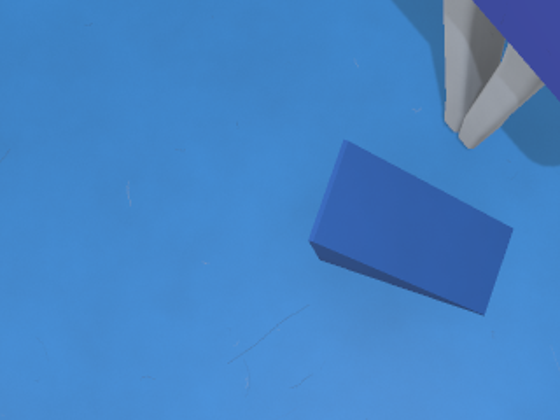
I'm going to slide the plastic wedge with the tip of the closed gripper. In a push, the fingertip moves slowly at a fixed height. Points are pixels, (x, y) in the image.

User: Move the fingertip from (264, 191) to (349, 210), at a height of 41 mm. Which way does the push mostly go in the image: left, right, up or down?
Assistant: right

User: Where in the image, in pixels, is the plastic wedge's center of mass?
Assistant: (392, 229)

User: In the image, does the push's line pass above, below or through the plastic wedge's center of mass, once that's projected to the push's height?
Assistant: Through it

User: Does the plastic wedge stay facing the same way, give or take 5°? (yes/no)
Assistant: yes
